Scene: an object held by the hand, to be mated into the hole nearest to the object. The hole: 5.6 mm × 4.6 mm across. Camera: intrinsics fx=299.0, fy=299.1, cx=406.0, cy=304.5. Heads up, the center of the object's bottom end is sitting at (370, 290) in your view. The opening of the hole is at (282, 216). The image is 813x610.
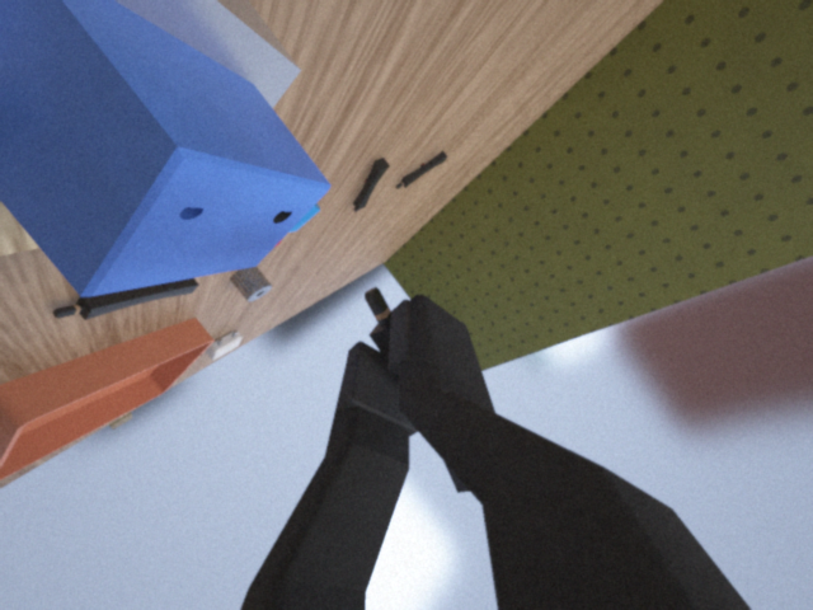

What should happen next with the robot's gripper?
Tilt the object's tail end 9 deg to the right and 12 deg nearer to the camera, pivoting on its tip. Roll it 3 deg clockwise, as seen from its tail end. Shift the object 0.0061 m to the left and 0.0011 m nearer to the camera. Then push it straight in.
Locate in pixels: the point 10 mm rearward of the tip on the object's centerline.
(388, 322)
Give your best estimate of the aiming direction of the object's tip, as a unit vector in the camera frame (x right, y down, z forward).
[-0.44, -0.87, -0.23]
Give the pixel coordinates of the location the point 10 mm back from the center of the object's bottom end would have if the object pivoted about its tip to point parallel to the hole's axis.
(394, 320)
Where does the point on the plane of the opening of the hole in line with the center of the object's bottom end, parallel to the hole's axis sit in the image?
(303, 203)
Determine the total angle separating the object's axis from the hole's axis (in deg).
15
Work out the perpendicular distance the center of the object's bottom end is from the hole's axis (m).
0.0062
